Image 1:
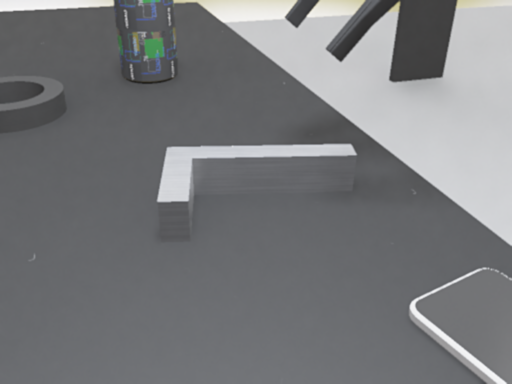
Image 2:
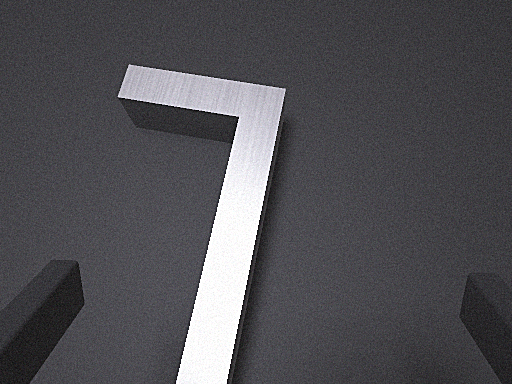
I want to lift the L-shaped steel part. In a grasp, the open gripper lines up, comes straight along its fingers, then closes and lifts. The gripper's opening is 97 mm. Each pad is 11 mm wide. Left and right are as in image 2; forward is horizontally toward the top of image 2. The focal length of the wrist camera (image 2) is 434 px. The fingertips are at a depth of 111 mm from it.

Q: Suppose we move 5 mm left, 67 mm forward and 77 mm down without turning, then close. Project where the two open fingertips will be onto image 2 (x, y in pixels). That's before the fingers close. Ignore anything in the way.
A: (155, 162) and (359, 167)

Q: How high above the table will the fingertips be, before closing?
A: 42 mm

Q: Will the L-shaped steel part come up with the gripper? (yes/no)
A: no
